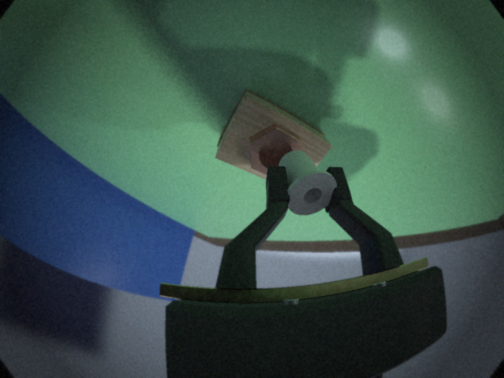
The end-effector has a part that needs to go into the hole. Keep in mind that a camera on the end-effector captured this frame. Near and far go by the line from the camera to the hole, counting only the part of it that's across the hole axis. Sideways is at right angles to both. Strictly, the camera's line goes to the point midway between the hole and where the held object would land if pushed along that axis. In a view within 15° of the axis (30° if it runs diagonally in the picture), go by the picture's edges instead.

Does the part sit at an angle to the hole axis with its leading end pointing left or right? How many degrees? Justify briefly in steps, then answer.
Leading end at (294, 165)
20 mm back along its center line: (307, 185)
If it were straight, that would be at (302, 186)
The difference has a component of 4.8 px right
At about 1.97 px/mm, that's 4.8 / 1.97 = 2.4 mm
Its tail end leans asin(2.4 / 20) = 7° that way, so its leading end points left
Answer: left, 7 degrees
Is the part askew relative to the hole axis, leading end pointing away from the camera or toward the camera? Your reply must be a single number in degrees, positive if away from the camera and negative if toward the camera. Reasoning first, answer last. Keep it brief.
Leading end at (294, 165)
20 mm back along its center line: (307, 185)
If it were straight, that would be at (302, 186)
The difference has a component of 1.4 px away from the camera
At about 1.51 px/mm, that's 1.4 / 1.51 = 0.9 mm
Its tail end leans asin(0.9 / 20) = 3° that way, so its leading end points toward the camera
Answer: -3
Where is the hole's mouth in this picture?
(275, 155)
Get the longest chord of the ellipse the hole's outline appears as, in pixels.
35 px
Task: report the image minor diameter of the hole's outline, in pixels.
30 px
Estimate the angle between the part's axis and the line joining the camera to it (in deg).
38 degrees
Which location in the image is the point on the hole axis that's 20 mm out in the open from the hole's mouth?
(280, 172)
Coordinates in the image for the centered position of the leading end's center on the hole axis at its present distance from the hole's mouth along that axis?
(278, 165)
